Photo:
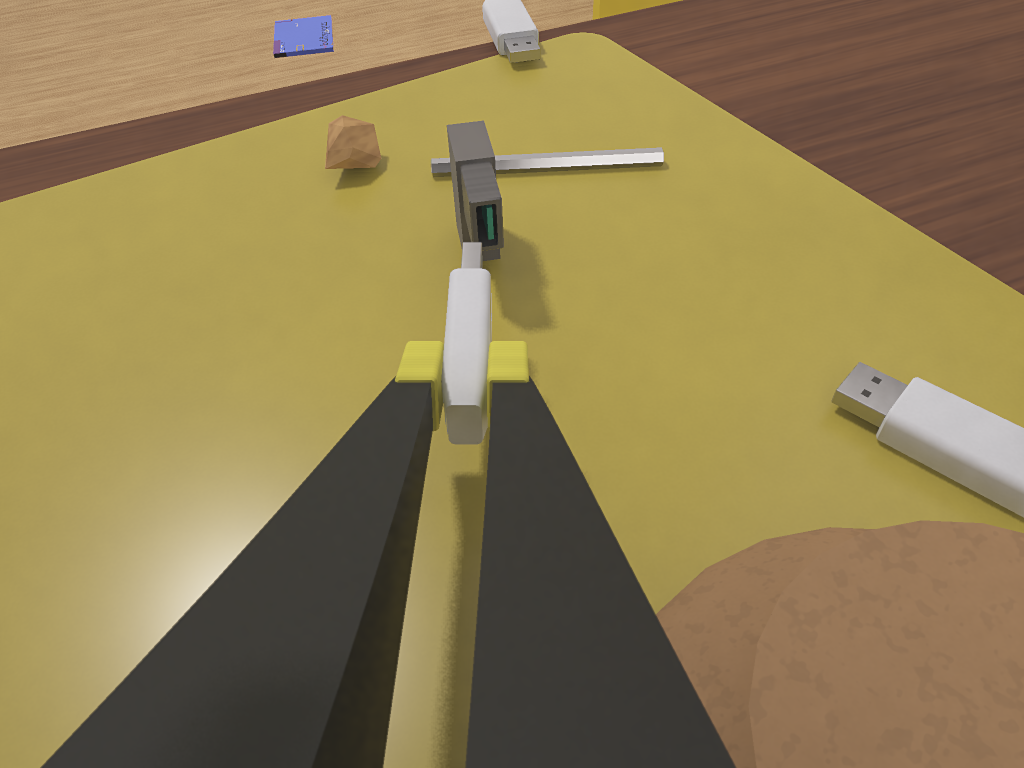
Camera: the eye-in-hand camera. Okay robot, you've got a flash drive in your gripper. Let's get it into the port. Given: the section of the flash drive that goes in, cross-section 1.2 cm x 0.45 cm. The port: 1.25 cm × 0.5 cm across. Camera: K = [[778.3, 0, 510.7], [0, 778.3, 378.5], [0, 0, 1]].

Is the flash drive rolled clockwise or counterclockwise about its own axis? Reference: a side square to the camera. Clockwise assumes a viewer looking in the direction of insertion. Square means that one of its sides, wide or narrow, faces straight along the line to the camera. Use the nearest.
Counterclockwise

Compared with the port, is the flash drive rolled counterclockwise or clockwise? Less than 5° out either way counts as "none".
none

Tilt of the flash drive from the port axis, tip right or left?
Right

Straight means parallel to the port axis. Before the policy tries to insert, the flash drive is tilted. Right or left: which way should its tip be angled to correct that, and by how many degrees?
Left, 10 degrees

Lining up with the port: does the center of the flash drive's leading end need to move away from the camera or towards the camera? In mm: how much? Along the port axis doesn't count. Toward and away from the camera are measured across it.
Towards, 0.3 mm
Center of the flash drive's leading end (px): (473, 261)
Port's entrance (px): (487, 226)
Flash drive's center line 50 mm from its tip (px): (464, 424)
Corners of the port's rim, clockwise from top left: (475, 206), (496, 203), (498, 244), (478, 247)
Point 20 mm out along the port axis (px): (500, 276)
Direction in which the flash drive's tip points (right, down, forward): [0.00, -0.74, 0.67]
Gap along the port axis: 11.9 mm
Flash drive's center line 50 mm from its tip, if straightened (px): (509, 418)
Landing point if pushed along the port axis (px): (466, 232)
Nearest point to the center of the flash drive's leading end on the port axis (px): (495, 255)
